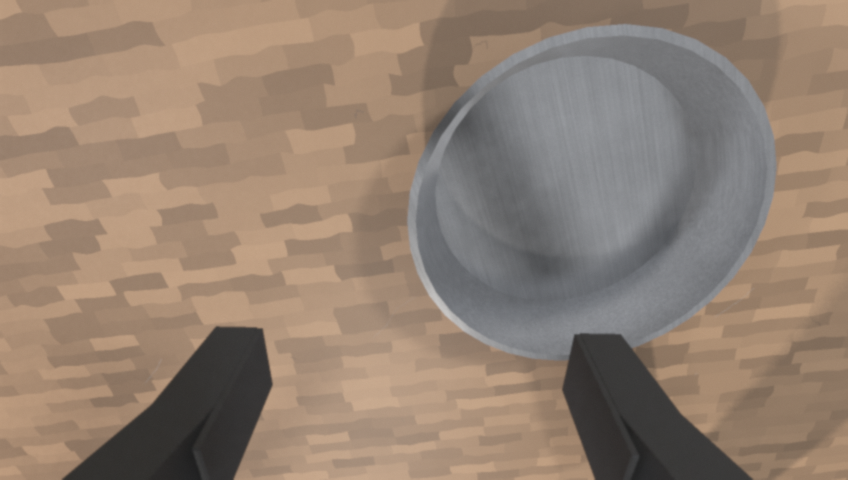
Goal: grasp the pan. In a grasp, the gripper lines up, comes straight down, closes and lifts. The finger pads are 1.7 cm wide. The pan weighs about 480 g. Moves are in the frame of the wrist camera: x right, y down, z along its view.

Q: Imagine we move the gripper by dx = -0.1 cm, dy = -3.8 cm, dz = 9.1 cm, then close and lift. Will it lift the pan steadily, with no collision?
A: No
